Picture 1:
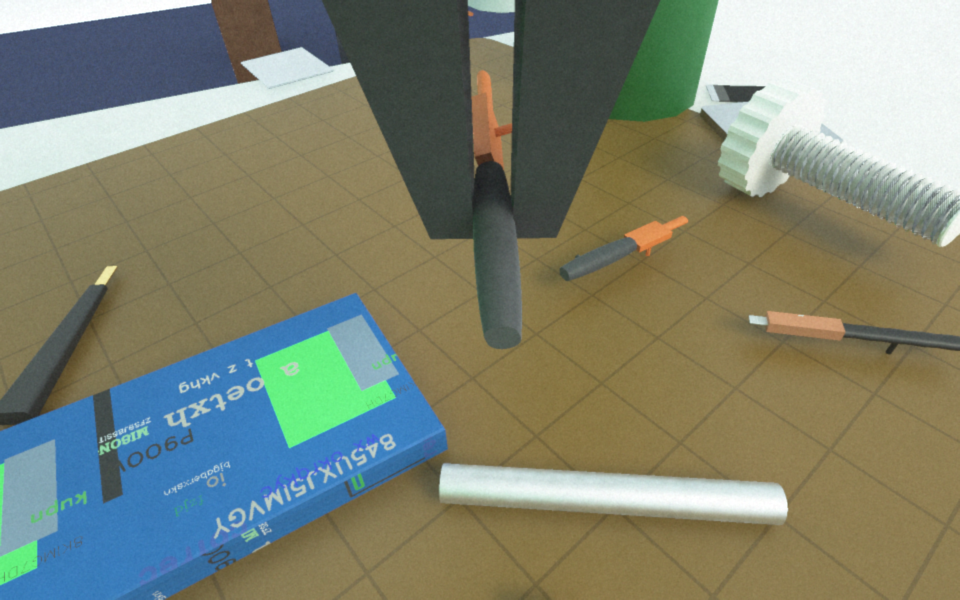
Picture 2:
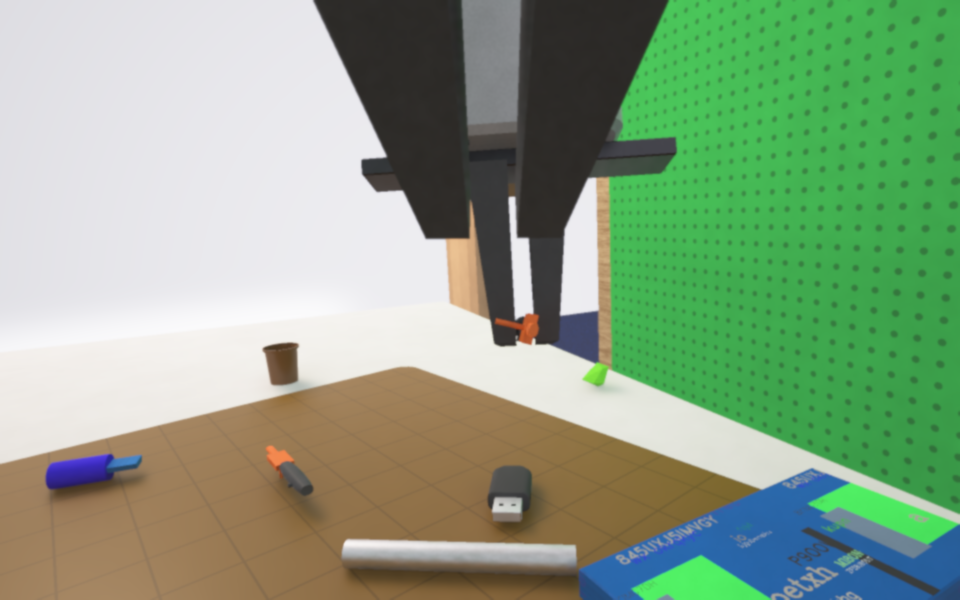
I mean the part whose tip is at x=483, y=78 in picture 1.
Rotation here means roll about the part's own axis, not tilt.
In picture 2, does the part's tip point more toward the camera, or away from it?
toward
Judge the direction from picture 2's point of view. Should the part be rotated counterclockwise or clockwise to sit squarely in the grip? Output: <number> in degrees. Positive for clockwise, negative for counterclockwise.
-16
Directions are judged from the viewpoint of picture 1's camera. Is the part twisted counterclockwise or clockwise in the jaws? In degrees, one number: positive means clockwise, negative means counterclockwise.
-16
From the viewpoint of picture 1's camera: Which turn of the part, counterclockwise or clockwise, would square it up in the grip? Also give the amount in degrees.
16° clockwise
